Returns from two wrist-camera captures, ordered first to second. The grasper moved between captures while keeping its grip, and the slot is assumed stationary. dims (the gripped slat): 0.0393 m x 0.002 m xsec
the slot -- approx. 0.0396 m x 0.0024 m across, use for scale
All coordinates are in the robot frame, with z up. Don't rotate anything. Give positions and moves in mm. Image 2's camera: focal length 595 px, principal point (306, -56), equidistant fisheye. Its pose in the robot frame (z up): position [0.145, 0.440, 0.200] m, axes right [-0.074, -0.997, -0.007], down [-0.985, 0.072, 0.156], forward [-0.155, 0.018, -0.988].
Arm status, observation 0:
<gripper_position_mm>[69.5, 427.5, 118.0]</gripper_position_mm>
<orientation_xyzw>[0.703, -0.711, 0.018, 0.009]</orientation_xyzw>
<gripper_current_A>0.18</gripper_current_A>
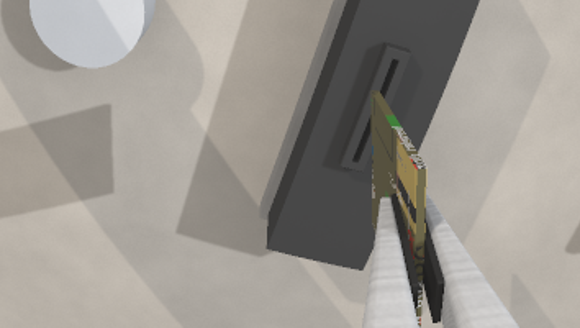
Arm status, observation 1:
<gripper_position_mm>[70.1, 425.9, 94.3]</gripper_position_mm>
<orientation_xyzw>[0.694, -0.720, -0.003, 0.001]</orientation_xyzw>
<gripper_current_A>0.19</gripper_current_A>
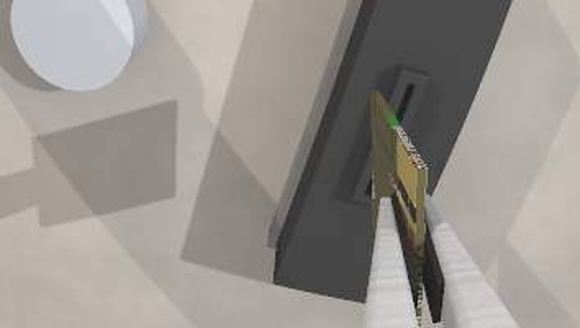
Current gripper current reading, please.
0.19 A

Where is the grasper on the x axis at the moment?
70.1

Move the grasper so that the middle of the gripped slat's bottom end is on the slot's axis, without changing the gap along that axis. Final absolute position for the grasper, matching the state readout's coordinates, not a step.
[65.1, 420.1, 94.3]
